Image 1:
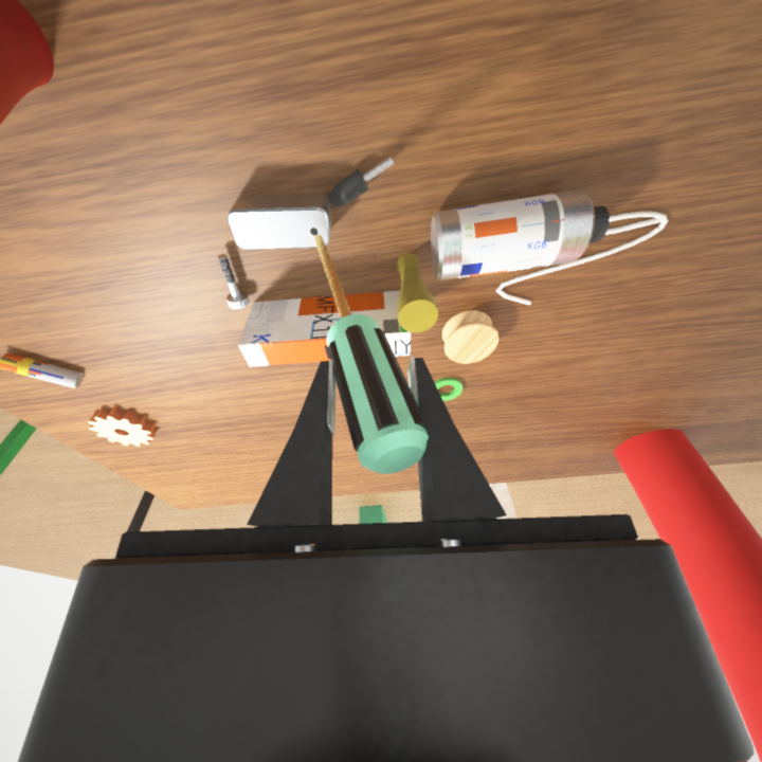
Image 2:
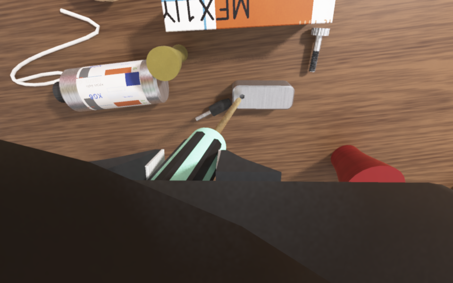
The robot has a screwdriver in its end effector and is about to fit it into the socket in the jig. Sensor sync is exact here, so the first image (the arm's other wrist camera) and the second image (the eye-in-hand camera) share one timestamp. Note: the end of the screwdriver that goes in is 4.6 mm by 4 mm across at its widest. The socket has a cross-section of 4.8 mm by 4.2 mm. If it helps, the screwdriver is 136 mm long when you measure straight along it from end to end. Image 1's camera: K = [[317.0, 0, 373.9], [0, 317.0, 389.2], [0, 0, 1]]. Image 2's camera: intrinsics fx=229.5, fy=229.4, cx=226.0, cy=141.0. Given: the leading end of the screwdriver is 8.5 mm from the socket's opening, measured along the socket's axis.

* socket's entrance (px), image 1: (314, 231)
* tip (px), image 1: (318, 238)
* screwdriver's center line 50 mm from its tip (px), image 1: (336, 288)
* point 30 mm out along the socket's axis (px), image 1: (308, 258)
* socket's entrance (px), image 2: (242, 96)
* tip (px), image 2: (238, 99)
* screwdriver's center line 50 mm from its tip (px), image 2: (223, 121)
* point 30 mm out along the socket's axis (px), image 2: (244, 108)
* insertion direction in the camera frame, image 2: [0.01, -0.46, 0.89]
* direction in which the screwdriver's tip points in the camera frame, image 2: [0.25, -0.45, 0.86]
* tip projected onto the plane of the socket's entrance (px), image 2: (238, 96)
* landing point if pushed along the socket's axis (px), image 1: (319, 231)
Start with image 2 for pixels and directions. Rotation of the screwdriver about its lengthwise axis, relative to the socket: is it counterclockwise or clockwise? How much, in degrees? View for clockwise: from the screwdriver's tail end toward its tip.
Can't tell exactly from this view: probably between 27 degrees clockwise and 4 degrees counterclockwise. I'd look again from closer, or from another side.
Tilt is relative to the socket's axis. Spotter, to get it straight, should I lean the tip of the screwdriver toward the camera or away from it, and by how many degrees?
Toward the camera, 3°
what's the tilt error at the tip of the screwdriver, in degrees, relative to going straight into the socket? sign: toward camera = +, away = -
-3°
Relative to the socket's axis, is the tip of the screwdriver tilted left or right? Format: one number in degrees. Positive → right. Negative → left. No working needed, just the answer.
14
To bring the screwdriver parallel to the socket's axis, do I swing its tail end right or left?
right
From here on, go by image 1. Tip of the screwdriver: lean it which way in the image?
Right
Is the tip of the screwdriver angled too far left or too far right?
Too far left
